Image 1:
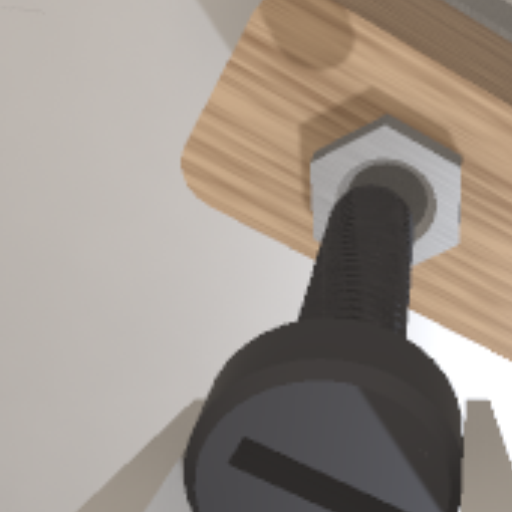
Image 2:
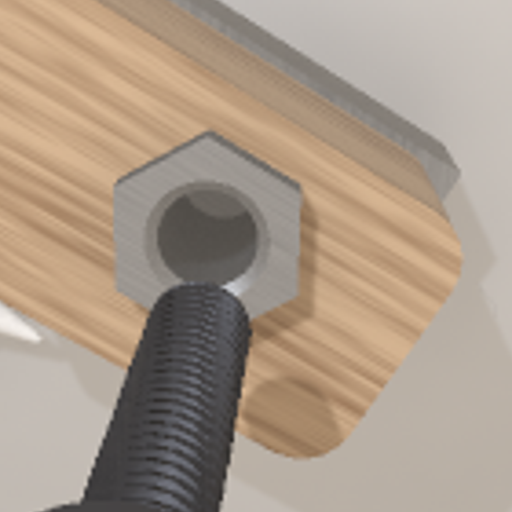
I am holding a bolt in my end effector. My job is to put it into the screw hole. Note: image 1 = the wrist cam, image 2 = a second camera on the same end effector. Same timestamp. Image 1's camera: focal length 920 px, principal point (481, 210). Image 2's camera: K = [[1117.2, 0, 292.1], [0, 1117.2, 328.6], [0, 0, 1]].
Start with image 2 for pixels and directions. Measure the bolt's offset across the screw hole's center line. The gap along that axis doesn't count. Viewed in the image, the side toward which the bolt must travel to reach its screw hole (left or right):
Left

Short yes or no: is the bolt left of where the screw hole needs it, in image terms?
No

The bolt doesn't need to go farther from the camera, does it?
No, it doesn't.

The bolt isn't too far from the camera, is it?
Yes, it is.

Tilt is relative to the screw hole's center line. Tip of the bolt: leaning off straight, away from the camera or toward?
Toward

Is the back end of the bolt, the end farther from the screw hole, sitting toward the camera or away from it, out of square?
Away from it
